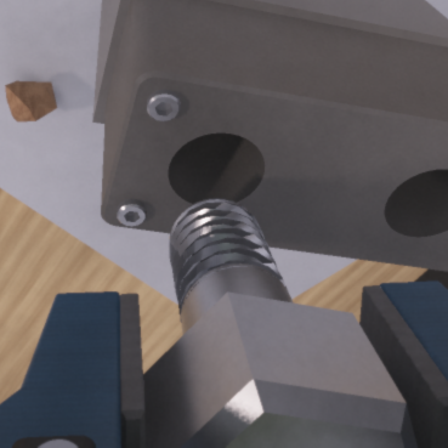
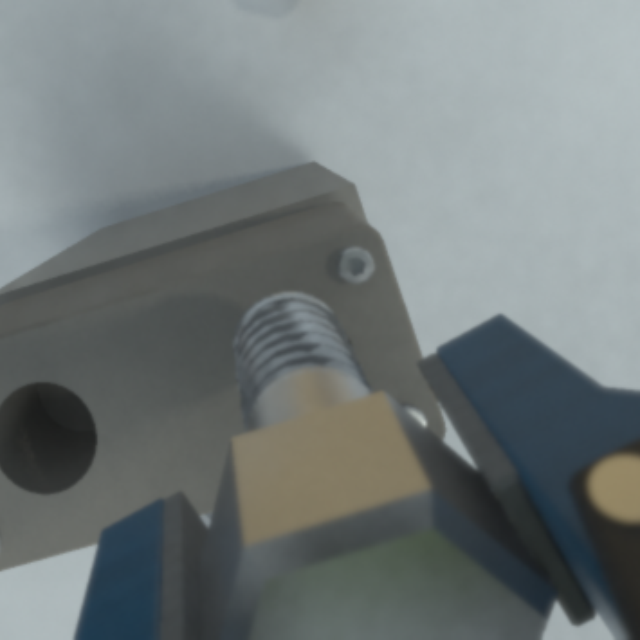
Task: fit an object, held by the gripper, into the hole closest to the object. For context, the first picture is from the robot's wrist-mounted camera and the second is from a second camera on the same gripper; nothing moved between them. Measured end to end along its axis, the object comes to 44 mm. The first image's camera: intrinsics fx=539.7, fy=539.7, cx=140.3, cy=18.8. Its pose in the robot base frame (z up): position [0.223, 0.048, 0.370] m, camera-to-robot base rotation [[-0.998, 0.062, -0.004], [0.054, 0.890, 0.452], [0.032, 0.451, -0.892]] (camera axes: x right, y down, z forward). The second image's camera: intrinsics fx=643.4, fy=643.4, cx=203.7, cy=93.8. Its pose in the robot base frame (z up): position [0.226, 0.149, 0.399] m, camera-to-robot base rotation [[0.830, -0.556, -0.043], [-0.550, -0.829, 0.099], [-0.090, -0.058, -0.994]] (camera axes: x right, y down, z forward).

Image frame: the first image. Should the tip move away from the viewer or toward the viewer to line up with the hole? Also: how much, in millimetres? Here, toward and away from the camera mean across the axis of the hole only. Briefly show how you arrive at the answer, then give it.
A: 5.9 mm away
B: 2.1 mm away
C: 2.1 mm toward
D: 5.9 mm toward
The first image: tip at [213, 238], hole at [216, 171]
The second image: tip at [287, 340], hole at [298, 363]
Let g be the gap along the axis, d the offset away from the first image's camera, and s the offset to the right in the first image
s ≈ -2.8 mm
In the first image it looks 10.5 mm out along the axis: 0.69 g + 0.72 d + 0.01 s = 10.5
In the second image it looks -3.1 mm out along the axis: 0.33 g - 0.78 d + 0.53 s = -3.1
Solving: g = 9.1 mm, d = 5.9 mm
Answer: D
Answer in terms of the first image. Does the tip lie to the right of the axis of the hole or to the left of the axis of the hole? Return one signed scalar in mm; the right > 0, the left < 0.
-2.8
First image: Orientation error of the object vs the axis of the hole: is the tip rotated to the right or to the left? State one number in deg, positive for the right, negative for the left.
-4
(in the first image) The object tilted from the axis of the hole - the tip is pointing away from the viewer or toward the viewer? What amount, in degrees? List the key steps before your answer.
If it were straight, the object would be seen about 50° from end-on
It's seen about 34° from end-on
Its tail end leans 50 - 34 = 16° toward the viewer, so its tip points away from the viewer
Answer: away, 16°
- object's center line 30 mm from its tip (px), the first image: [259, 390]
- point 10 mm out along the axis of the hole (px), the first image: [226, 214]
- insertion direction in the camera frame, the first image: [-0.03, -0.45, 0.89]
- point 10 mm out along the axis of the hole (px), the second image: [302, 389]
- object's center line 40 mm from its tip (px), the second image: [371, 618]
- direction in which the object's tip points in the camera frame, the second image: [-0.04, -0.19, 0.98]
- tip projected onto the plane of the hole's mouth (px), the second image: [285, 321]
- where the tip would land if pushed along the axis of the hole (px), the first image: [206, 198]
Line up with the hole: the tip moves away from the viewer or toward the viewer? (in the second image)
away
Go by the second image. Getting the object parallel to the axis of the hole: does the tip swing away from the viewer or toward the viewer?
away
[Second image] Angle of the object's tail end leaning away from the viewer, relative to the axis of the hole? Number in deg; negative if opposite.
15
